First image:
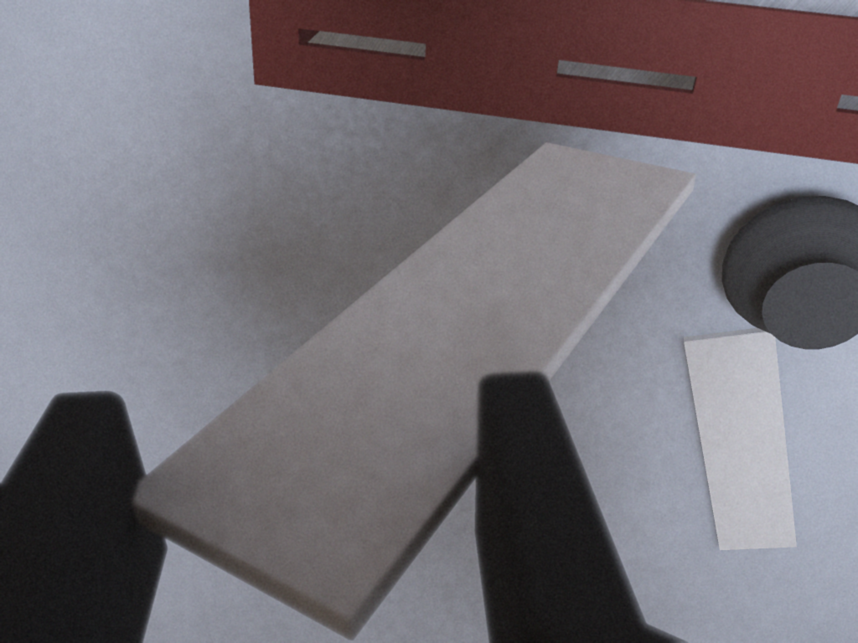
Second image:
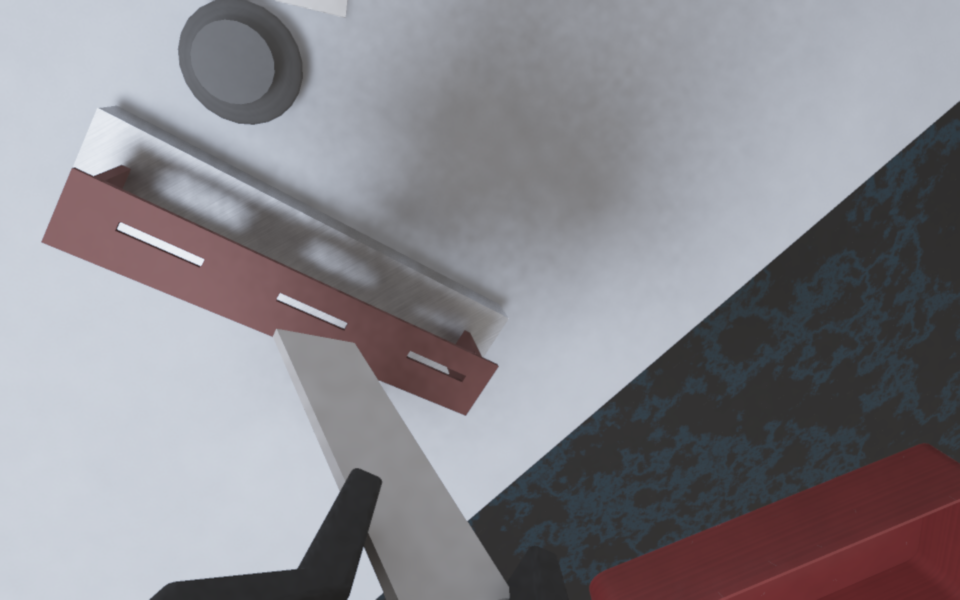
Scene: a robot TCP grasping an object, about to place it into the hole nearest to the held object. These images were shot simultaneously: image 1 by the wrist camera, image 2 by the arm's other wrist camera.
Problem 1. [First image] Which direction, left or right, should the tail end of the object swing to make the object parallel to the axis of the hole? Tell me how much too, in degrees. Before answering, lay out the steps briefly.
Leading end at (617, 164)
50 mm back along its center line: (454, 332)
If it were straight, that would be at (610, 365)
The difference has a component of 158.5 px left
At about 9.45 px/mm, that's 158.5 / 9.45 = 16.8 mm
Its tail end leans asin(16.8 / 50) = 20° that way, so its leading end points right
Answer: right, 20°
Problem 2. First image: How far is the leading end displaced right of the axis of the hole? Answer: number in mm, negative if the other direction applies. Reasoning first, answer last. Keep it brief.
Leading end at (617, 164), hole at (625, 76)
Gap along the axis ≈ 28.0 mm
Pushed straight in, it lands at (619, 100)
Its miss has a component of 5.1 px left
Scale that way ≈ 5.8 px/mm
Offset = 5.1 / 5.8 = 0.9 mm
Answer: -0.9
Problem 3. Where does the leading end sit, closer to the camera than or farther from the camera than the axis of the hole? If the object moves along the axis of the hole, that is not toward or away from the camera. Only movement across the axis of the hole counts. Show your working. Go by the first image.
The first image: leading end at (617, 164), hole at (625, 76)
The second image: leading end at (315, 339), hole at (313, 312)
Let g be the gap along the axis, d the offset away from the first image's camera, and s the offset to the right in the first image
s ≈ -0.9 mm
In the first image it looks 12.8 mm out along the axis: 0.31 g + 0.95 d + 0.01 s = 12.8
In the second image it looks 7.5 mm out along the axis: 0.4 g - 0.9 d - 0.16 s = 7.5
Solving: g = 28.1 mm, d = 4.3 mm
Answer: farther
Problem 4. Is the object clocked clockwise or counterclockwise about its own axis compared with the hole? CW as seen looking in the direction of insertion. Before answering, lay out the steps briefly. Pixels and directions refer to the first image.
Across its leading end, its midline runs from (546, 149) to (694, 181)
Matched to the hole, that would run from (546, 144) to (693, 186)
So it's rolled about 4° counterclockwise
Answer: counterclockwise
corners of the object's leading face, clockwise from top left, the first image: (546, 141), (696, 173), (693, 189), (545, 157)
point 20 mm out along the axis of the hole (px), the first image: (624, 118)
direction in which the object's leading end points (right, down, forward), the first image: [0.52, -0.50, 0.70]
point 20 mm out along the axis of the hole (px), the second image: (309, 339)
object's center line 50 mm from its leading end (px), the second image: (381, 462)
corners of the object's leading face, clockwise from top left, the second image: (276, 328), (354, 342), (350, 350), (272, 336)
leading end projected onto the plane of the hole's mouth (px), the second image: (319, 302)
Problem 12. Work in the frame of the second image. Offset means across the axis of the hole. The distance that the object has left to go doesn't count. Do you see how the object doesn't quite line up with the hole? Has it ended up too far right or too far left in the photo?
It's ended up too far right.
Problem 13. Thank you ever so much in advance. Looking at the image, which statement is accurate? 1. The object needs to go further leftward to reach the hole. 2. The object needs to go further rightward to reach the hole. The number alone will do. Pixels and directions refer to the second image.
1
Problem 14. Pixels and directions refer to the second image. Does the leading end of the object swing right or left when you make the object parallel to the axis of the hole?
right
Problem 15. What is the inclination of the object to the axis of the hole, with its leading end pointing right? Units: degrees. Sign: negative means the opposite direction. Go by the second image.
-19
